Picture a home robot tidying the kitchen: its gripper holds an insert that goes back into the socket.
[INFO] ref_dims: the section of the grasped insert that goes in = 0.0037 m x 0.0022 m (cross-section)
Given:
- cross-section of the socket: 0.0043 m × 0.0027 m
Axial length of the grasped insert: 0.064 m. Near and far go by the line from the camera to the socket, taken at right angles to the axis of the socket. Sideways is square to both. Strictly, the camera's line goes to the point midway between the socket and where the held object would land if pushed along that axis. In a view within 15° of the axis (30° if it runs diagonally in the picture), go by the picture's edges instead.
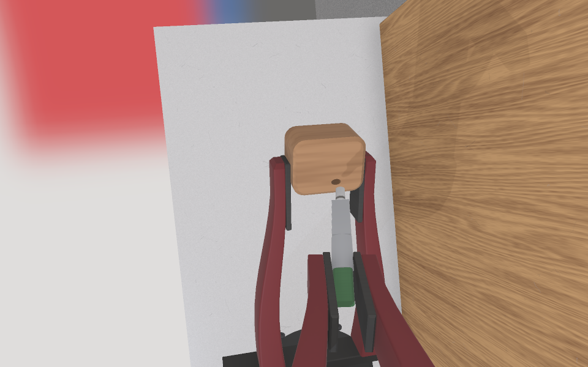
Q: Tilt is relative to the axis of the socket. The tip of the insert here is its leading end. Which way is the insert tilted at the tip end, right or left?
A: Right
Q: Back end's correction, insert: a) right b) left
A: a
